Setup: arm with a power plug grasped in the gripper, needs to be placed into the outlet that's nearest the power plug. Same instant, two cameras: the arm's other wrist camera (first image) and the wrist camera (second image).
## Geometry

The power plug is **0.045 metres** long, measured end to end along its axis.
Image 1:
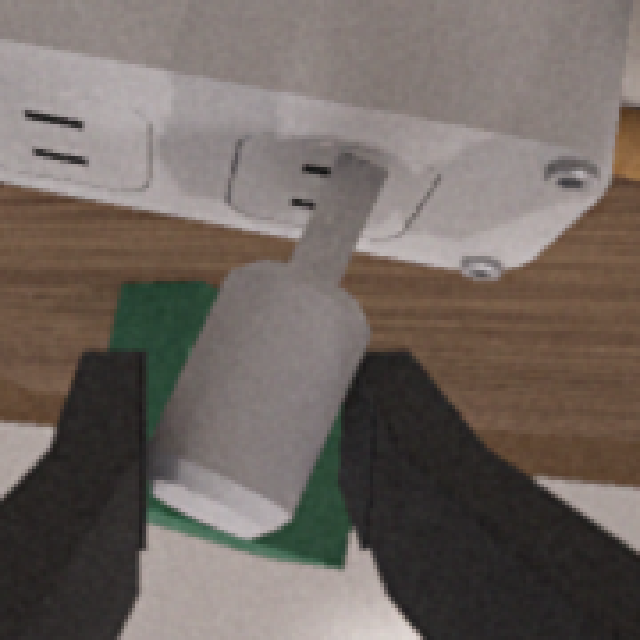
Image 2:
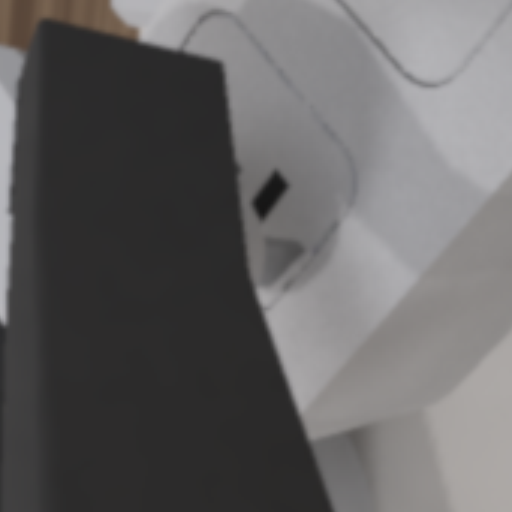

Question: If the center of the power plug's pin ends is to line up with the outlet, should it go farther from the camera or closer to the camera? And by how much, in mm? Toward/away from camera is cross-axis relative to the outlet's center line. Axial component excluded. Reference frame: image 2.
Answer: 2.6 mm farther
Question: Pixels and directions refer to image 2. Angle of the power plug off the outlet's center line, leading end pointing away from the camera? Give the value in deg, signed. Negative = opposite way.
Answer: 11
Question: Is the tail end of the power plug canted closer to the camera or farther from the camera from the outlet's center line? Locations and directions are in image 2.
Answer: closer
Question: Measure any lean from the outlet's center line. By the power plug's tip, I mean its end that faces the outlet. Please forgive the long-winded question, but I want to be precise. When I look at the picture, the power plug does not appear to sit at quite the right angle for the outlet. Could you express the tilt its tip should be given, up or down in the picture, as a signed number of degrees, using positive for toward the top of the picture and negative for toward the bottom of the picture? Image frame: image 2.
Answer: +8°
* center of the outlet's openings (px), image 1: (325, 190)
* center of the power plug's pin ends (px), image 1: (355, 180)
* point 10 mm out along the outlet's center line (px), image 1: (312, 263)
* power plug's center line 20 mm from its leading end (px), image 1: (290, 322)
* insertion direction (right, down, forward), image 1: [0.20, -0.96, 0.21]
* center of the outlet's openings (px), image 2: (235, 160)
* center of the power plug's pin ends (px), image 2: (254, 223)
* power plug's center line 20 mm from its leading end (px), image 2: (153, 209)
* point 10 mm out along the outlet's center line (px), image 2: (175, 166)
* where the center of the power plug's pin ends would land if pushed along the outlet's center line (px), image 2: (258, 223)
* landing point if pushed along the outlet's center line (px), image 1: (356, 174)
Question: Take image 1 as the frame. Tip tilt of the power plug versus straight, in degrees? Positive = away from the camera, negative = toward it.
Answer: +2°
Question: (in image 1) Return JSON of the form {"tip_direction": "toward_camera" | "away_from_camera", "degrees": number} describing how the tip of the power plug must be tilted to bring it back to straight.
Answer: {"tip_direction": "toward_camera", "degrees": 2}
